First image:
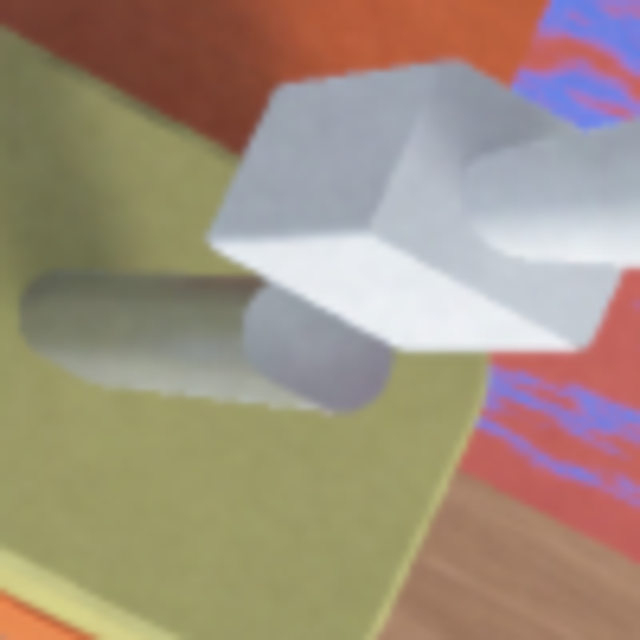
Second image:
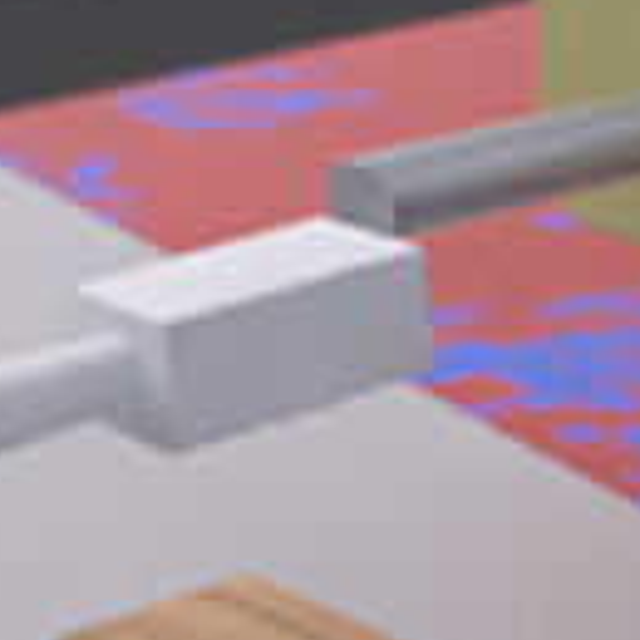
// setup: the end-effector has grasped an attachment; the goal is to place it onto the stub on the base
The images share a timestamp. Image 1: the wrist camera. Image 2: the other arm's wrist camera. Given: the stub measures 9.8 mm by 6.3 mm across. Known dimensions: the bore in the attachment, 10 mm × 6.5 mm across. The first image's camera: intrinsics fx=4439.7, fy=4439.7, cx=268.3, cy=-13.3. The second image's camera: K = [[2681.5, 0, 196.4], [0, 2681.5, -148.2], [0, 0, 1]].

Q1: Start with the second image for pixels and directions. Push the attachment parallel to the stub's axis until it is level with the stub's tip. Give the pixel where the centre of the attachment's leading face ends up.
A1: x=379, y=292
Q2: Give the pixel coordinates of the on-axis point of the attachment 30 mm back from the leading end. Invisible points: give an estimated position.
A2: x=65, y=387
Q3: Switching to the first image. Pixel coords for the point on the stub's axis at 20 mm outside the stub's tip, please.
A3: x=450, y=355
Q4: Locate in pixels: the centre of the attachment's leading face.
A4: x=342, y=216
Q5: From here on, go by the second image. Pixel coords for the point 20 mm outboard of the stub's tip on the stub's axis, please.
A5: x=155, y=250
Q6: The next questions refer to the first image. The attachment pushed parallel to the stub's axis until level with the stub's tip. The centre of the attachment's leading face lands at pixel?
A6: x=340, y=216
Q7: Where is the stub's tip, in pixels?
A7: x=317, y=345
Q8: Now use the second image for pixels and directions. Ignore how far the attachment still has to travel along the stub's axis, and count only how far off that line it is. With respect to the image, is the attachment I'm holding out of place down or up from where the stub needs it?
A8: down
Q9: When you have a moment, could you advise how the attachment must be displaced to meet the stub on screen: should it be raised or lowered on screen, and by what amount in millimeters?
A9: Raised, 7.6 mm
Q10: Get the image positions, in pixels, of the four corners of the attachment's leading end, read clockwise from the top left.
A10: x=319, y=216, x=424, y=246, x=435, y=374, x=330, y=337
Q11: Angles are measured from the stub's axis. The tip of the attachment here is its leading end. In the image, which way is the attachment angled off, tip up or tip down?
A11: Tip up
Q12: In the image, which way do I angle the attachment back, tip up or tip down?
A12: Tip down
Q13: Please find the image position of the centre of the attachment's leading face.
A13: x=376, y=293
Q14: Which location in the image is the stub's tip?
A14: x=357, y=201
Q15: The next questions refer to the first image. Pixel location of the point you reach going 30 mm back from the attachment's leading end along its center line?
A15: x=557, y=201
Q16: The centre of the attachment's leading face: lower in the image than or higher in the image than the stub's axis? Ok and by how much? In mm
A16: Higher, 7.5 mm
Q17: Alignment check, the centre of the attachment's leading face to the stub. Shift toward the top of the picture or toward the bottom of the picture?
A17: Down
